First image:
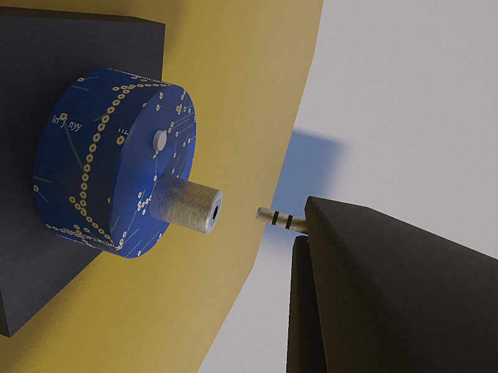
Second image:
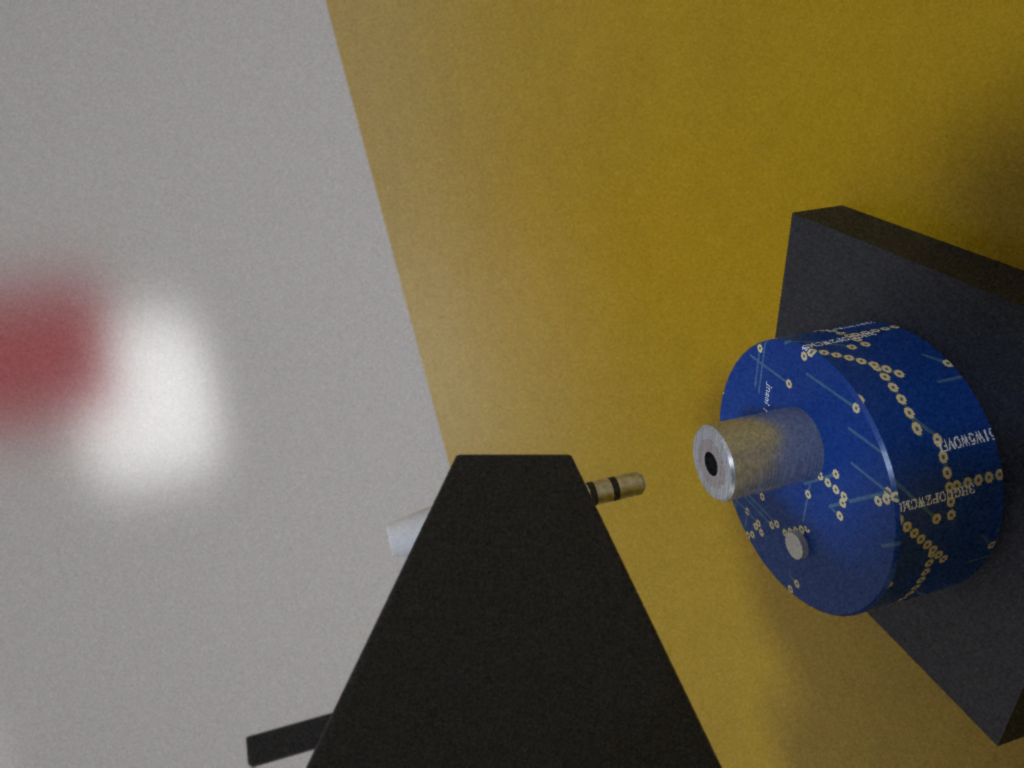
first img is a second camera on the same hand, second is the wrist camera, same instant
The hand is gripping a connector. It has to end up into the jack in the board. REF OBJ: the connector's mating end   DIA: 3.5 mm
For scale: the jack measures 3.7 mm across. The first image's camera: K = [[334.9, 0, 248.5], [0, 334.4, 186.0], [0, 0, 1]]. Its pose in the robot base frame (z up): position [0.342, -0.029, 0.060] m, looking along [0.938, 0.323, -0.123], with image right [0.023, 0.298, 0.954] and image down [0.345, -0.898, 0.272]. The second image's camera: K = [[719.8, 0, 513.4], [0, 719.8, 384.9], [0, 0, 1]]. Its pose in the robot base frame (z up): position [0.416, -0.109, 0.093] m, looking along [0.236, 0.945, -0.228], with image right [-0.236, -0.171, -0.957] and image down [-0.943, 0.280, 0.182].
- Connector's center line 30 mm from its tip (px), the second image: (444, 527)
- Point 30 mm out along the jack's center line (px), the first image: (332, 247)

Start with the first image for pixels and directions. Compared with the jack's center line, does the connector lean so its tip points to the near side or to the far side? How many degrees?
0 deg
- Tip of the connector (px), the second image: (641, 482)
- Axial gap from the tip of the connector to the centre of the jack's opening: 10.2 mm
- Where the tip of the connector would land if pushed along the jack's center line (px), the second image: (703, 467)
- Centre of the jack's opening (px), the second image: (711, 463)

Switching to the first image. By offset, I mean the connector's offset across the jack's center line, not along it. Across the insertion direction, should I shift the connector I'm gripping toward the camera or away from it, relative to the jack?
I should shift it toward the camera.

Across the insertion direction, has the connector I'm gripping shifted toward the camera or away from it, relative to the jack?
It has shifted away from the camera.
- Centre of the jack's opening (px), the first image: (215, 212)
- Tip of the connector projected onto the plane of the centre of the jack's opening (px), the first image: (219, 201)
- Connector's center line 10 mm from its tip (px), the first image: (295, 224)
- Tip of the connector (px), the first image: (257, 212)
